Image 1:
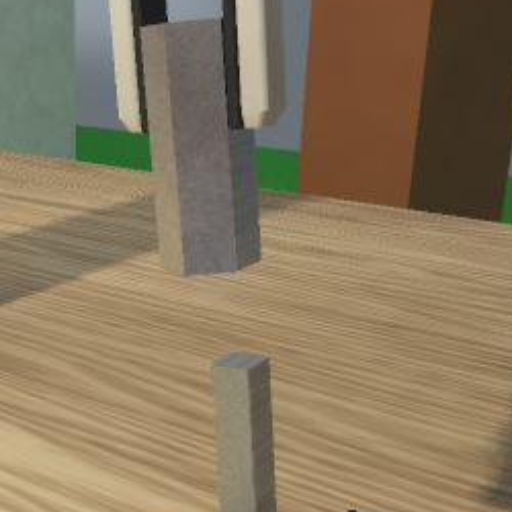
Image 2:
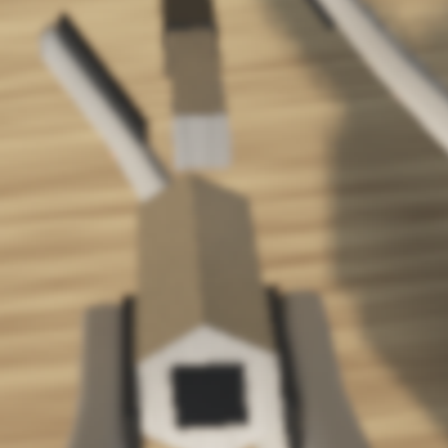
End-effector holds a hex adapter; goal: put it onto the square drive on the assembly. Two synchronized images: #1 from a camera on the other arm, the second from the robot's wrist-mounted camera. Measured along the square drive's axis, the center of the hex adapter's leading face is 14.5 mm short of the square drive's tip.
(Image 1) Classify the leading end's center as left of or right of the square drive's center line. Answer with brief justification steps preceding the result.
Leading end at x=211, y=265, square drive at x=240, y=360
Gap along the axis ≈ 14.5 mm
Pushed straight on, it lands at x=217, y=366
Its miss has a component of 22.9 px left
Scale that way ≈ 7.13 px/mm
Offset = 22.9 / 7.13 = 3.2 mm
=> left
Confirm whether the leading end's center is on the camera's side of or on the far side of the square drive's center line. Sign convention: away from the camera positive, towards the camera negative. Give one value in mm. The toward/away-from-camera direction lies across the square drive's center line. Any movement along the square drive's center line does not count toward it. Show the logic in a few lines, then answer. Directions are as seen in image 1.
Image 1: leading end at x=211, y=265, square drive at x=240, y=360
Image 2: leading end at x=195, y=229, square drive at x=201, y=142
Let g be the gap along the axis, d the offset away from image 1's camera, and s the offset to the right in image 1
s ≈ -3.2 mm
In image 1 it looks 13.1 mm out along the axis: 0.95 g + 0.31 d = 13.1
In image 2 it looks 8.9 mm out along the axis: 0.39 g - 0.8 d - 0.44 s = 8.9
Solving: g = 14.5 mm, d = -2.3 mm
=> -2.3
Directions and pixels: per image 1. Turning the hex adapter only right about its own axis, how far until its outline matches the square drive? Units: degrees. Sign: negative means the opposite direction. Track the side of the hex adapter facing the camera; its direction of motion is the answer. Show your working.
Across its leading end, its midline runs from x=174, y=263 to x=249, y=267
Matched to the square drive, that would run from x=175, y=262 to x=249, y=267
So it's rolled about 2° right
=> -2
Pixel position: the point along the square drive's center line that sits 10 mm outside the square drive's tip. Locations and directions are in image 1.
x=236, y=292
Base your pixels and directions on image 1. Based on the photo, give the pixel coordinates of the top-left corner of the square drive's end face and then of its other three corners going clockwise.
x=209, y=364, x=232, y=351, x=270, y=356, x=248, y=369
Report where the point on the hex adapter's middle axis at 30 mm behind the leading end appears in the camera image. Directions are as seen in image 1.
x=194, y=33
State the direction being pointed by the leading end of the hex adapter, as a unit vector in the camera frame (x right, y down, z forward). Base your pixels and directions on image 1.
[0.09, 0.96, 0.28]
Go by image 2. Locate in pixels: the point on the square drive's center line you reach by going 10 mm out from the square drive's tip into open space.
x=206, y=179
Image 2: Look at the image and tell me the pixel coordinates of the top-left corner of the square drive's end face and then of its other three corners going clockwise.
x=172, y=117, x=228, y=114, x=231, y=166, x=175, y=169
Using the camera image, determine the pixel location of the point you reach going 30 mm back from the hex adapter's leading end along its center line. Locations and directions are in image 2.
x=208, y=386
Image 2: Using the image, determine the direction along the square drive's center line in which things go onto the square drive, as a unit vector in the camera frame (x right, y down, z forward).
[0.08, -0.28, 0.96]
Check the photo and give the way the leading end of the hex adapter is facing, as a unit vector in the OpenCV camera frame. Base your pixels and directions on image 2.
[0.08, -0.30, 0.95]
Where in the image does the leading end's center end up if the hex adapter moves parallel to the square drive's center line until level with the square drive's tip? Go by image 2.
x=189, y=172
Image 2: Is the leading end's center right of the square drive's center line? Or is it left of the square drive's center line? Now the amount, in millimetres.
left, 1.7 mm
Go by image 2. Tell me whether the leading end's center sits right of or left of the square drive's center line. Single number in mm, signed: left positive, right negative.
1.7
